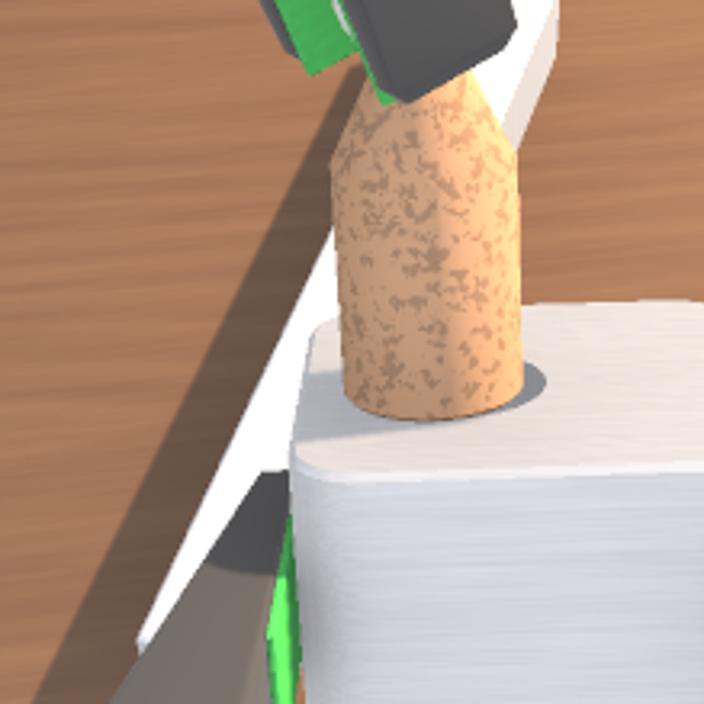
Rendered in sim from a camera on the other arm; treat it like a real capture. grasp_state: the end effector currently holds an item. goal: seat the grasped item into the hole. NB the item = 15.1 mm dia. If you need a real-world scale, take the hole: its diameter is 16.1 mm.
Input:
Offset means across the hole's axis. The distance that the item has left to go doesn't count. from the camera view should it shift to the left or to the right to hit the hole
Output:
to the right
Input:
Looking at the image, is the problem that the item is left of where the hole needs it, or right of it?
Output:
It's left of it.
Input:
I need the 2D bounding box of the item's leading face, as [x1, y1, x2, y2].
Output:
[350, 361, 516, 422]
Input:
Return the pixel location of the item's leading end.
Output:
[433, 390]
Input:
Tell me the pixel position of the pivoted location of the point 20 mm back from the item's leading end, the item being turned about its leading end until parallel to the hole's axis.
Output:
[423, 158]
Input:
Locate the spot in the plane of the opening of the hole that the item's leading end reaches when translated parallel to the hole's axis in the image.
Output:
[433, 392]
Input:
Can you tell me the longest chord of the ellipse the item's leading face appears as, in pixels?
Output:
166 px
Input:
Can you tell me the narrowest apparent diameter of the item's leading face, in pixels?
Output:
60 px
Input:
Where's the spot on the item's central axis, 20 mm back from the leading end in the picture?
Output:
[423, 158]
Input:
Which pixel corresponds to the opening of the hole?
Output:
[452, 383]
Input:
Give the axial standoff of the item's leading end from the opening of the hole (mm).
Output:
0 mm
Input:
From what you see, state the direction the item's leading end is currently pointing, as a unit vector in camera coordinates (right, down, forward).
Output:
[0.02, 0.92, 0.39]
